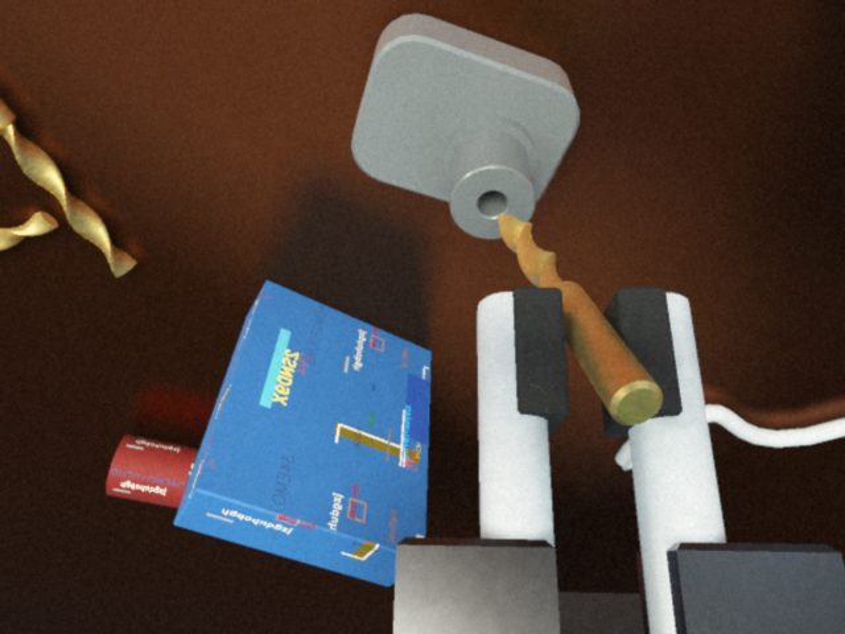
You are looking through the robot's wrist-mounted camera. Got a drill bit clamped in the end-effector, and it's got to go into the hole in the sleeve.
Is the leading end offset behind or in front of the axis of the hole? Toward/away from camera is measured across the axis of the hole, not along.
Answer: in front

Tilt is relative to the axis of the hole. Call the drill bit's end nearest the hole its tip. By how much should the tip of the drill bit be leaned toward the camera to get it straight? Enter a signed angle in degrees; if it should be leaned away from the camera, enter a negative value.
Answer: 13°

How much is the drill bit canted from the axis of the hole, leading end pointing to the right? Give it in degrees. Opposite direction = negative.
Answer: -10

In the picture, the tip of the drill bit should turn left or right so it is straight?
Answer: right
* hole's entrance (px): (492, 205)
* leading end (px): (511, 223)
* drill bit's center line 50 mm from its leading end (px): (588, 334)
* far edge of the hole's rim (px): (494, 217)
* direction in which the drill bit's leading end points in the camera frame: [-0.10, -0.46, 0.88]
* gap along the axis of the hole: 11.3 mm
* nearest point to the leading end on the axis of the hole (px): (495, 232)
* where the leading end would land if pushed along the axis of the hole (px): (507, 195)
